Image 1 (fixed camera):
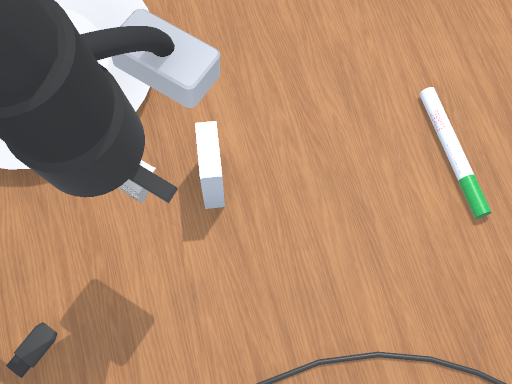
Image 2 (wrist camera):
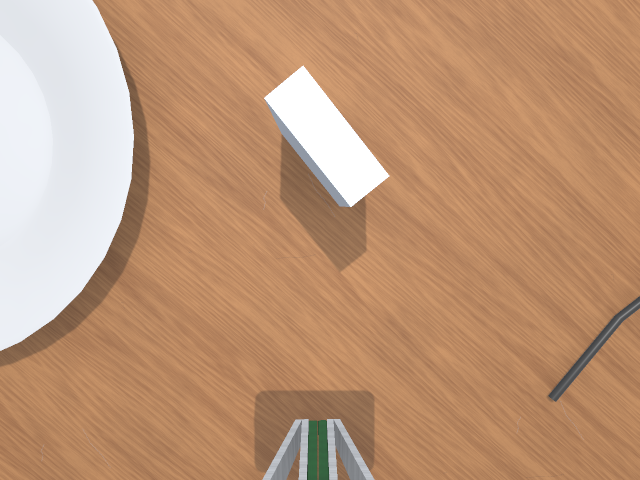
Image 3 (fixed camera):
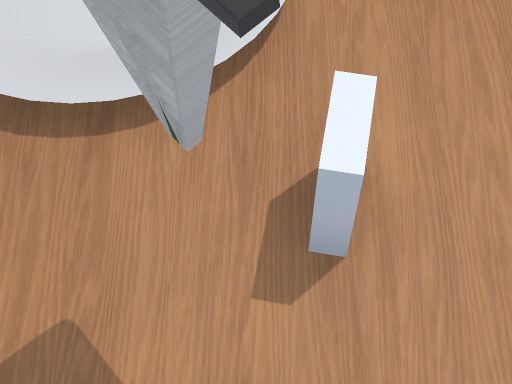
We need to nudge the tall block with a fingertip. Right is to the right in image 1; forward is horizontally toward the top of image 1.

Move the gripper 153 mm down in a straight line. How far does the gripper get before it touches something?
About 141 mm
